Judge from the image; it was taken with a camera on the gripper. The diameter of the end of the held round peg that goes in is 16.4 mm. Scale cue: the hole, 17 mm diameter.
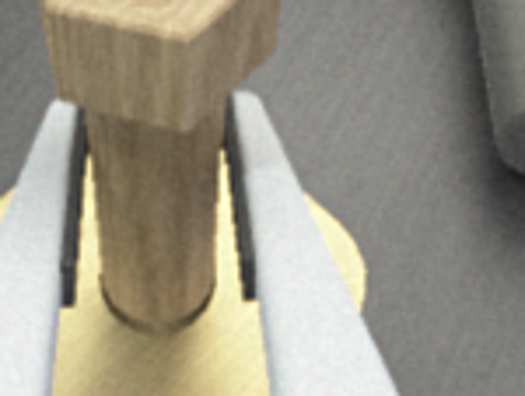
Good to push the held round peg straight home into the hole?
Yes. It's lined up and straight, so slide it straight in.
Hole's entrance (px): (158, 274)
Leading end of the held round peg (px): (157, 263)
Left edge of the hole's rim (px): (98, 276)
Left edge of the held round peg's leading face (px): (100, 265)
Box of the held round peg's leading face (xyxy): [100, 208, 215, 322]
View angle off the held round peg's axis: 25°
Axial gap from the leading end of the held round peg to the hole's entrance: 3 mm
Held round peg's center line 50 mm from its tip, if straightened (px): (154, 60)
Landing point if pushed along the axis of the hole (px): (158, 274)
